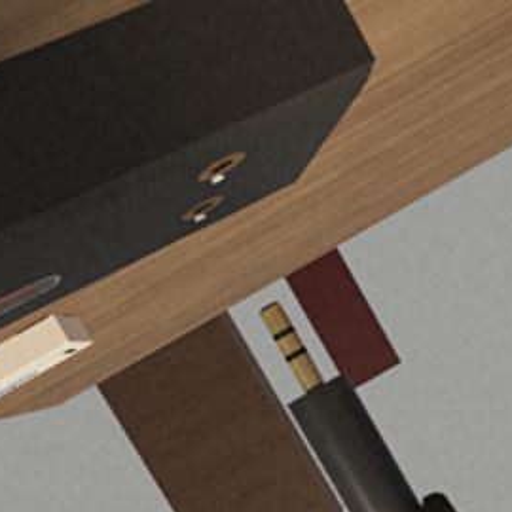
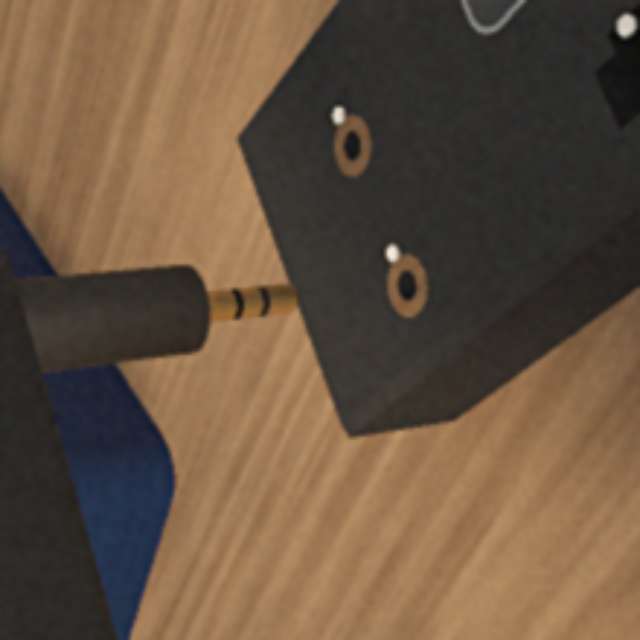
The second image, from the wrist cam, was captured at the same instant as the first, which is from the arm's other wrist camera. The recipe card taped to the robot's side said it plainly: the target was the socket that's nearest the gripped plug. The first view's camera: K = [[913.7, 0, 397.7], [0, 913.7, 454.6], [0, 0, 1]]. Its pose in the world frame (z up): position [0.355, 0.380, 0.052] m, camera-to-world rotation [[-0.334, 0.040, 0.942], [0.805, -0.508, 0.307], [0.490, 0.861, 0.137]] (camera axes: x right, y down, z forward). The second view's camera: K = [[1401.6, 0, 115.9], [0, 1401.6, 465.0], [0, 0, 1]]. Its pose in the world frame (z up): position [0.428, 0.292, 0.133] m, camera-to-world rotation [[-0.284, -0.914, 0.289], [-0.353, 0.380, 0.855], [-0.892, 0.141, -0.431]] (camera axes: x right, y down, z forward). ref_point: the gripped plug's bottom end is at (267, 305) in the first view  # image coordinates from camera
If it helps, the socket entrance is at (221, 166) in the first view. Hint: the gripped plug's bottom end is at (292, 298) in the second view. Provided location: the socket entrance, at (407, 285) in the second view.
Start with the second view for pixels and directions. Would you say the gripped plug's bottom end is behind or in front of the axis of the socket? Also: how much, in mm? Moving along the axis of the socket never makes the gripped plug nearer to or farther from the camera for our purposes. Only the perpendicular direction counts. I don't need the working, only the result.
6 mm in front
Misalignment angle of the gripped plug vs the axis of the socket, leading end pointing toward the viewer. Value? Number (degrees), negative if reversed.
0
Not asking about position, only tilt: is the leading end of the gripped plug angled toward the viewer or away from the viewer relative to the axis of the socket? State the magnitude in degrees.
0°
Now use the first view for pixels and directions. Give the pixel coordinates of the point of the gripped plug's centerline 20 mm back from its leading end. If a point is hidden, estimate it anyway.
(336, 423)
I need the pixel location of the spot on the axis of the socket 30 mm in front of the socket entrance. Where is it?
(323, 344)
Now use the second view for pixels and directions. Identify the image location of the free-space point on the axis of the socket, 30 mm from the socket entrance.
(201, 307)
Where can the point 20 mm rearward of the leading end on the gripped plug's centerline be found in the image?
(140, 314)
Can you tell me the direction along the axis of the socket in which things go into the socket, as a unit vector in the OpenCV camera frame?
[0.89, -0.14, 0.43]
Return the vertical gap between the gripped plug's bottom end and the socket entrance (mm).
21
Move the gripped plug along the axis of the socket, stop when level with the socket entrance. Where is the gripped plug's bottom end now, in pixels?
(436, 282)
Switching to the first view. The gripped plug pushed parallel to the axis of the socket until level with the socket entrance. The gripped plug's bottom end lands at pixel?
(192, 175)
